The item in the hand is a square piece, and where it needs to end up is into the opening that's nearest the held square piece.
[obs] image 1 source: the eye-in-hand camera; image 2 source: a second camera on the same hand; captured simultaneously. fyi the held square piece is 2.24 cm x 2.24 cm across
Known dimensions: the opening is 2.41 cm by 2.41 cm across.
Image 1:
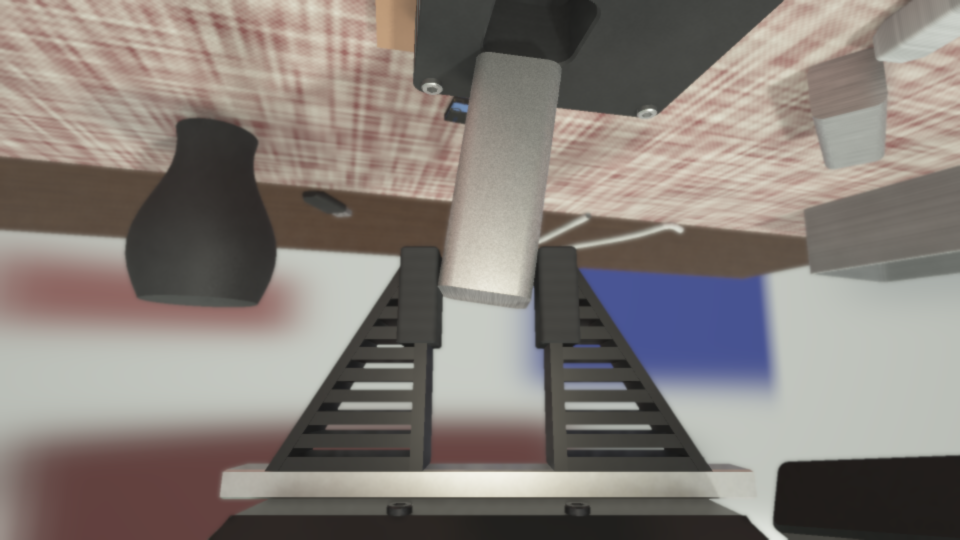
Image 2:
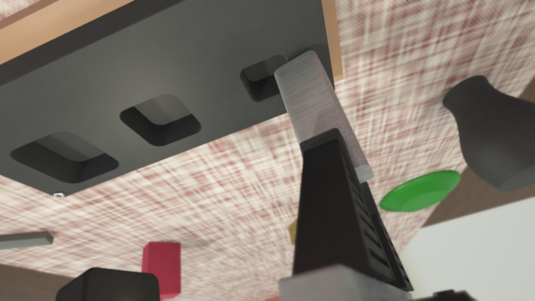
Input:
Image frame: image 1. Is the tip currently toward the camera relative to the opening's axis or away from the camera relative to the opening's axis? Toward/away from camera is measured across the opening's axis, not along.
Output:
away
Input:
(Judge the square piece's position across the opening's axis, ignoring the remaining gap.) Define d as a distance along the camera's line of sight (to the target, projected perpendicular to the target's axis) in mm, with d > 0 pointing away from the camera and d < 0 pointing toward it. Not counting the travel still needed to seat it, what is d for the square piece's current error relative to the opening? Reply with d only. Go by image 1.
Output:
15.5
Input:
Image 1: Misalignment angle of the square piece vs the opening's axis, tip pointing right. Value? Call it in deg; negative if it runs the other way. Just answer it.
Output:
8
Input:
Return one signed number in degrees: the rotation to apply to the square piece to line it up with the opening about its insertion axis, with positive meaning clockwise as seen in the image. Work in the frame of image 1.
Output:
12
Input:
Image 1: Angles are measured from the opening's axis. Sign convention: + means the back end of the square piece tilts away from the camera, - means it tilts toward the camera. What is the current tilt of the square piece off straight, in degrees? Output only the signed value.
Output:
-2
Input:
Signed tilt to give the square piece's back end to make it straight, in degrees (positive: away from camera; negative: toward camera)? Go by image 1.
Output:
+2°
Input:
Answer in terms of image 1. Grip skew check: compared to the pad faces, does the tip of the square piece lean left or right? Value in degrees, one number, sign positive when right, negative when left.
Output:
8
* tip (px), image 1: (517, 82)
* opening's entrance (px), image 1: (537, 32)
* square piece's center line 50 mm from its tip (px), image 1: (490, 257)
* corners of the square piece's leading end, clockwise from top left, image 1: (475, 50), (563, 61), (552, 109), (477, 99)
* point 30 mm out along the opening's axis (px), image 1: (538, 148)
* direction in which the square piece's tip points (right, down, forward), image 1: [0.15, -0.97, 0.19]
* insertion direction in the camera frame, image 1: [0.01, -0.99, 0.17]
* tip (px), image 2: (300, 73)
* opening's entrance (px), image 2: (268, 80)
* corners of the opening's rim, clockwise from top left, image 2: (238, 71), (284, 52), (295, 88), (255, 104)
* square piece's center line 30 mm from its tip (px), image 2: (320, 121)
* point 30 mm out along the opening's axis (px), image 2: (281, 122)
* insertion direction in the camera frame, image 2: [-0.20, -0.80, 0.57]
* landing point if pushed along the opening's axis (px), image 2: (298, 69)
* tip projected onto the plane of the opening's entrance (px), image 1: (517, 71)
